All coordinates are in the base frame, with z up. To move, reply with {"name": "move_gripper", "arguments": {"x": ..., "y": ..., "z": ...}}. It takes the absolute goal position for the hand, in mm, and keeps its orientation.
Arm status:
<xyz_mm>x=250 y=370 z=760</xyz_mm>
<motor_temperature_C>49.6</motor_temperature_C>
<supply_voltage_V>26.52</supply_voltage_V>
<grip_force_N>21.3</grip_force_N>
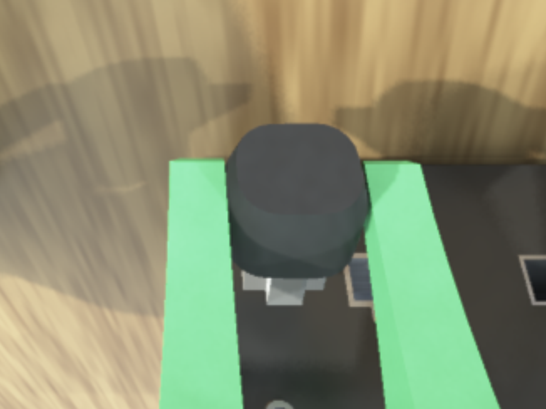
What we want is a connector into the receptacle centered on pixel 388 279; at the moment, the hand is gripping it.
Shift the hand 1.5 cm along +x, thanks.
{"name": "move_gripper", "arguments": {"x": 265, "y": 370, "z": 760}}
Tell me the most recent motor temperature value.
49.6 C
